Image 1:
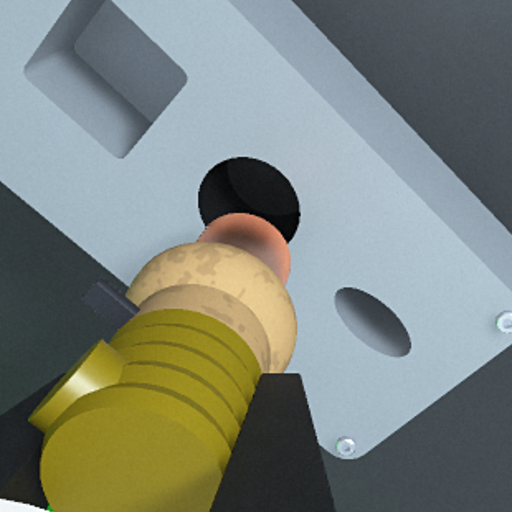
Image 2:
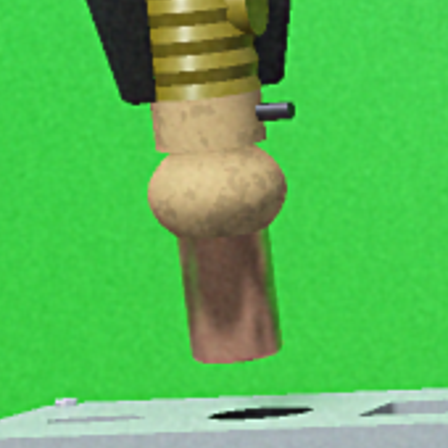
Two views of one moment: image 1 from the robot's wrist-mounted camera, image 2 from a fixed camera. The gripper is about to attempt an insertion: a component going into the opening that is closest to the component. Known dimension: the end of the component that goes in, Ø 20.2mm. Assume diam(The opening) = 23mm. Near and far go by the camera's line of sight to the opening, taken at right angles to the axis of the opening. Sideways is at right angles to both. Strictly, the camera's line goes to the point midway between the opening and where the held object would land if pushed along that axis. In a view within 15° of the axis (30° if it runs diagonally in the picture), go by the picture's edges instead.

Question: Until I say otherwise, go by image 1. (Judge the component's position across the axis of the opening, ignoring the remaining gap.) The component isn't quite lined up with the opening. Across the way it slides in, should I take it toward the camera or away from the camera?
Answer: toward

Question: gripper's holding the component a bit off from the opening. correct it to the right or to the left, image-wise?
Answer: to the left

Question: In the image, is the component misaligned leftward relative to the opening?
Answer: No

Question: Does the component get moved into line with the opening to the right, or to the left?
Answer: left

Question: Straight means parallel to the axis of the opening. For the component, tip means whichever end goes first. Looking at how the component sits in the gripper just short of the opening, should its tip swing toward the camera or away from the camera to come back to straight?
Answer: Its tip should swing 7° toward the camera.

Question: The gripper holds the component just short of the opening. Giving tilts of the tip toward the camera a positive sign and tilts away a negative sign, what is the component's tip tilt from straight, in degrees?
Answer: -7°

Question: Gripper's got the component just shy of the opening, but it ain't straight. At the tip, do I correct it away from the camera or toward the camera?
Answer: Toward
